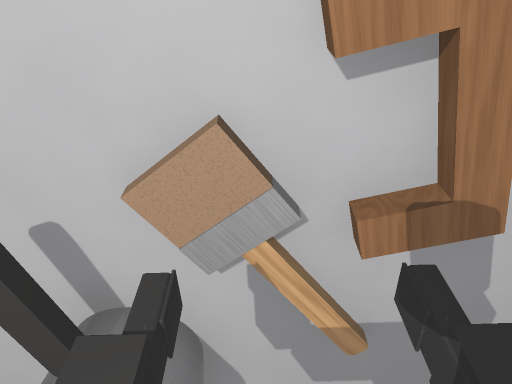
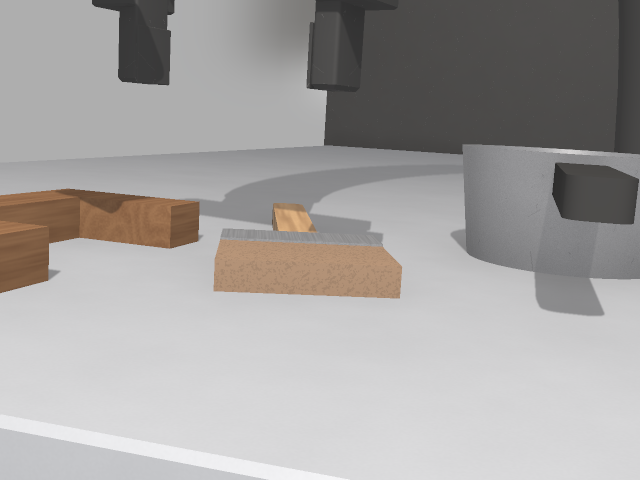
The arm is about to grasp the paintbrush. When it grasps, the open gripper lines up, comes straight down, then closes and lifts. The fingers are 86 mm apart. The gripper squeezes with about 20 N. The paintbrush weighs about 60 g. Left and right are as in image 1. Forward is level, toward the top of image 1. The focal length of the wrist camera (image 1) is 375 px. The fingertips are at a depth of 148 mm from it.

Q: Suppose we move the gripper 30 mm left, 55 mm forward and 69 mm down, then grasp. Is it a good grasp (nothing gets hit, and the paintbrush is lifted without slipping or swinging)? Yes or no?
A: No
